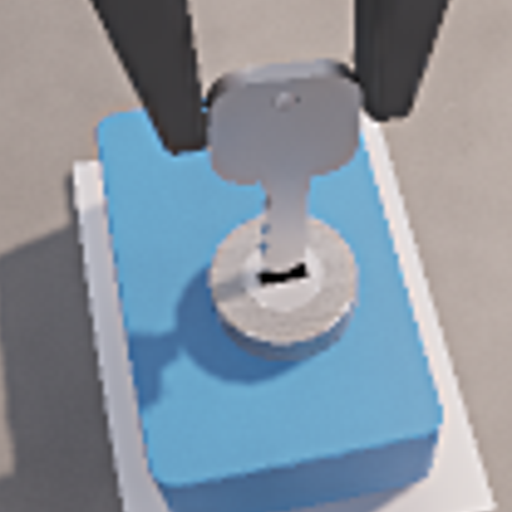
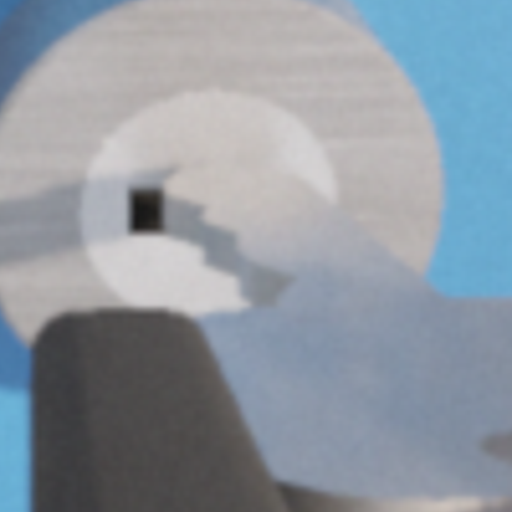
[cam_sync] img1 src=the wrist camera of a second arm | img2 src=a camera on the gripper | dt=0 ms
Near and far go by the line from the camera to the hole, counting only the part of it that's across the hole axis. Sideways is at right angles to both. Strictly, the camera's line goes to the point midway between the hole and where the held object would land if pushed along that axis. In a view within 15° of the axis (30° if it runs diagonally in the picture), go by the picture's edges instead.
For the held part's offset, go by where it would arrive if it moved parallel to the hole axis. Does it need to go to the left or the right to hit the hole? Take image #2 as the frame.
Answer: left
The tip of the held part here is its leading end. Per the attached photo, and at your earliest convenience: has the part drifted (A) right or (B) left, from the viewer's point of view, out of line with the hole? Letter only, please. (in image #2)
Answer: A
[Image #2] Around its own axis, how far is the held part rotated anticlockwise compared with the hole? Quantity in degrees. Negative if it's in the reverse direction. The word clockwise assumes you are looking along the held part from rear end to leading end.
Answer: -1
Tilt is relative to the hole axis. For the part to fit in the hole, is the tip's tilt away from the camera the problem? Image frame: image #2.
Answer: Yes
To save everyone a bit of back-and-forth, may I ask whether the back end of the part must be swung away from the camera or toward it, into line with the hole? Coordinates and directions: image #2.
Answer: Away
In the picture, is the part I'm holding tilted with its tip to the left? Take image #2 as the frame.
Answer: Yes
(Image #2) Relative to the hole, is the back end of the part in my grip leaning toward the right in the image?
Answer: Yes
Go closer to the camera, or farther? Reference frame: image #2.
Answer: Farther.
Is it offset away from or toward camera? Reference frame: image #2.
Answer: Toward
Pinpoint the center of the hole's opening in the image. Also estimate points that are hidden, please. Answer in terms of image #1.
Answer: (282, 275)
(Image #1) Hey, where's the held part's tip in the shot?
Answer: (281, 266)
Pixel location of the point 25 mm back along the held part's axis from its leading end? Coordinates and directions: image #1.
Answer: (282, 180)
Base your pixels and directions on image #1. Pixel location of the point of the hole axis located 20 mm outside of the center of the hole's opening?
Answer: (277, 223)
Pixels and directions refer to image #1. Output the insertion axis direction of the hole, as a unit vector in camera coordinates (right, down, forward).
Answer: [-0.07, 0.62, 0.78]
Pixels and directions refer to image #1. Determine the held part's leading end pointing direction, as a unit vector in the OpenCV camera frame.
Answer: [-0.11, 0.73, 0.67]
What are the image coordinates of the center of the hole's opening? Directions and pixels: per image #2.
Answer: (207, 208)
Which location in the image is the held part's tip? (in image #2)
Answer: (209, 185)
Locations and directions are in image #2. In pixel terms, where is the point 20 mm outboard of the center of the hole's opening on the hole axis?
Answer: (285, 370)
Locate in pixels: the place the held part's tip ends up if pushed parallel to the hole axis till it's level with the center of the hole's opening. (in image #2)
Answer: (208, 183)
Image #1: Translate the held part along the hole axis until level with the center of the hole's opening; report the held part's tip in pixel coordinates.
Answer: (281, 267)
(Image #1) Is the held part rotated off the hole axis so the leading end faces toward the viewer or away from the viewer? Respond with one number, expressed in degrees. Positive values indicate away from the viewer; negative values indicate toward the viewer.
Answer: -9
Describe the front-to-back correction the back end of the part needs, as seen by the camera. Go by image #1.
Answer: Leaning toward the camera
